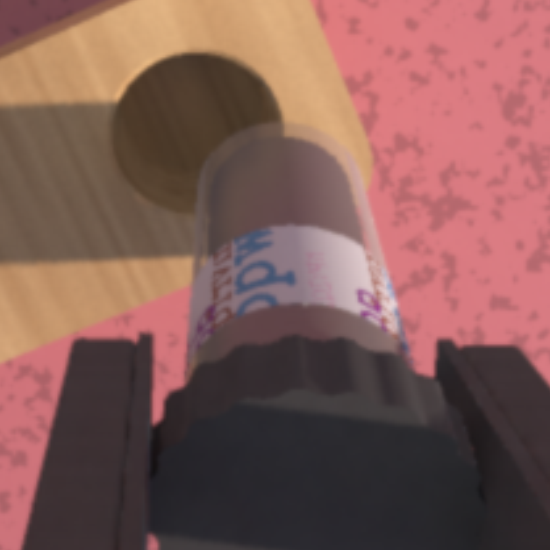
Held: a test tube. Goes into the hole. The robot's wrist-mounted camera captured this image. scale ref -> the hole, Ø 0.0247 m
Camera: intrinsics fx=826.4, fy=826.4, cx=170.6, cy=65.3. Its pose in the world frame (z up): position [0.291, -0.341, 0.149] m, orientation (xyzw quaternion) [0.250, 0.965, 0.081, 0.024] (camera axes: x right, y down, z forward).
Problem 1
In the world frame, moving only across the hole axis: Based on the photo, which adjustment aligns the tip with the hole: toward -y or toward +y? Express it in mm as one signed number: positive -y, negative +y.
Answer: 12.0
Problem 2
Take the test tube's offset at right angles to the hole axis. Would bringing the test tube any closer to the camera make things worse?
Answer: No
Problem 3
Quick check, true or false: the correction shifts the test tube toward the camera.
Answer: True
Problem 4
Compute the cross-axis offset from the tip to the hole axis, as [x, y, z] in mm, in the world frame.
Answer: [7.0, -12.0, 0.0]
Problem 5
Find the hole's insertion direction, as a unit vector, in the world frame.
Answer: [0.00, 0.00, -1.00]
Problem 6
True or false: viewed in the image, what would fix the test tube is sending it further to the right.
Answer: False
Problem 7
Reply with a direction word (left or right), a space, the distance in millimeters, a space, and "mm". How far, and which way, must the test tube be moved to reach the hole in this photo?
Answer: left 9.8 mm
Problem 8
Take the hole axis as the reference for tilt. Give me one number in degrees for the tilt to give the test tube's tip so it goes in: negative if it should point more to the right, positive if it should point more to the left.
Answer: +7°
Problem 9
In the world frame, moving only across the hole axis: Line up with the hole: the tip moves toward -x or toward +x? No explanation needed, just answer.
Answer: +x
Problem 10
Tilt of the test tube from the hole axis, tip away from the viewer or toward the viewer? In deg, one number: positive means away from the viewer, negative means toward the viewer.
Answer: -13
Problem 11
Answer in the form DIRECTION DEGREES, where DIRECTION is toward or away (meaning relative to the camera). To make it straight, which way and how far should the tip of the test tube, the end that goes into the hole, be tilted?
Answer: away 13
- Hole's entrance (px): (195,135)
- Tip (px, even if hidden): (279,191)
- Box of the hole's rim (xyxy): [111, 52, 279, 216]
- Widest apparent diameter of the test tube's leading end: 148 px
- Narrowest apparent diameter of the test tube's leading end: 125 px
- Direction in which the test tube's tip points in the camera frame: [0.07, -0.40, 0.91]
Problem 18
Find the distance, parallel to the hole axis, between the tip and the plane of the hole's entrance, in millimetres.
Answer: Hard to tell from nearly end-on: about 0 to 10 mm. A look from the side would help.
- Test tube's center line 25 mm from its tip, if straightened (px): (306,261)
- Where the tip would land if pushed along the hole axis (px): (276,182)
